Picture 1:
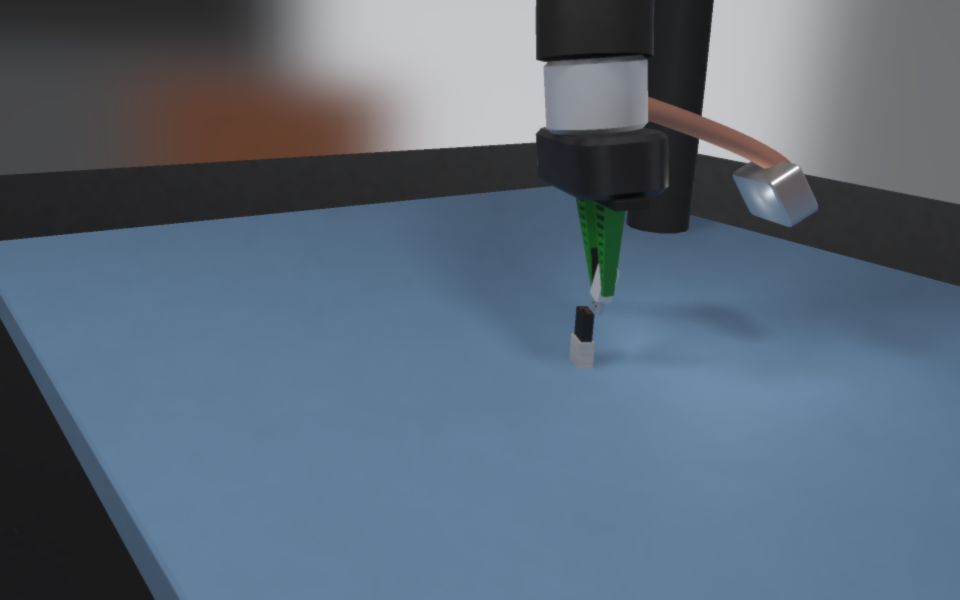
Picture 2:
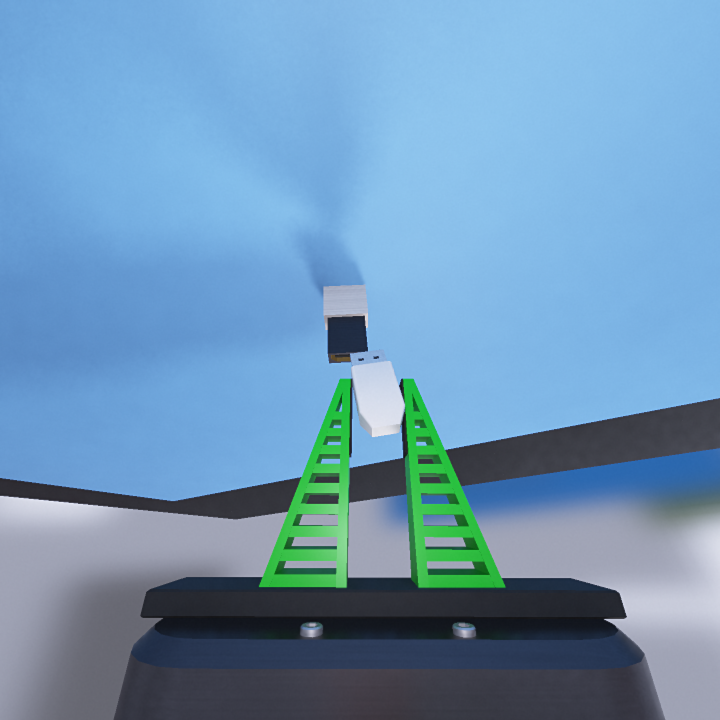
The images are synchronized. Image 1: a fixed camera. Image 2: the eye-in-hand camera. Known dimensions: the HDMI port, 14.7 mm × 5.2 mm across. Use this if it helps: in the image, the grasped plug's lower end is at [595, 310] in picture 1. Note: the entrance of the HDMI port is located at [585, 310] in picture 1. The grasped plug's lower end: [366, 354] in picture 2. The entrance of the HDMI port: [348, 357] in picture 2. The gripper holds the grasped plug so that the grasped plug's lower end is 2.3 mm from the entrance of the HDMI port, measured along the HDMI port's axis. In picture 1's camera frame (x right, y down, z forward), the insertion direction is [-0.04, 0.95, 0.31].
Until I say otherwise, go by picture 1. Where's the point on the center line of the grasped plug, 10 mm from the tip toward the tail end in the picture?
[600, 297]
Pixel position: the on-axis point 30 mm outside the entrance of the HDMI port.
[589, 267]
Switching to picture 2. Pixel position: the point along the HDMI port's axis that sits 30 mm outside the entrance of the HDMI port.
[351, 423]
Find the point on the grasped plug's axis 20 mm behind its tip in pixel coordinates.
[376, 393]
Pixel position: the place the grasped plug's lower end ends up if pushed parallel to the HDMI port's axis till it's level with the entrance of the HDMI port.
[366, 350]
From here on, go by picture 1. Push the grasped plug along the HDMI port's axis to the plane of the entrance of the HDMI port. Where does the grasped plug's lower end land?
[595, 313]
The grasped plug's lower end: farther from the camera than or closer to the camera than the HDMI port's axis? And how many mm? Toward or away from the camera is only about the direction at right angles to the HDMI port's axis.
6 mm closer
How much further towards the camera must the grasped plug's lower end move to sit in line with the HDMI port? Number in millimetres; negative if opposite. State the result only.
-6
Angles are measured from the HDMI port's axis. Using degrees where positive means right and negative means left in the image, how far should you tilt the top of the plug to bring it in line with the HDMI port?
-11°
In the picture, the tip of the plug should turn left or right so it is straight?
right
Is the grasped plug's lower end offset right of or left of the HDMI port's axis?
right
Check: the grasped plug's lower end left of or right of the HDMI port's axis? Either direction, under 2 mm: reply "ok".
right
